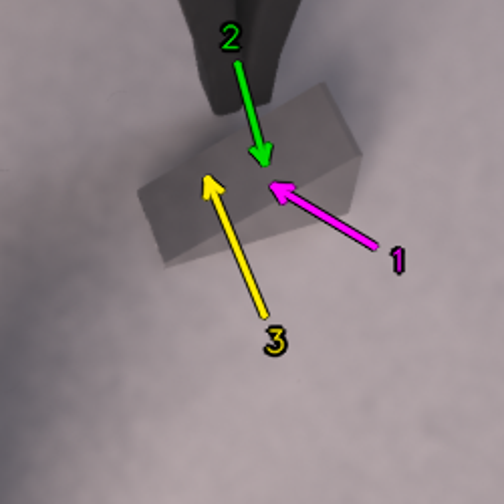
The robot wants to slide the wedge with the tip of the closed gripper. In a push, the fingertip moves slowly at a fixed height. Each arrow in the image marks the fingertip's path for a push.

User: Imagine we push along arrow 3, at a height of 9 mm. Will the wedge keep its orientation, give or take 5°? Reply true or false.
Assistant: false
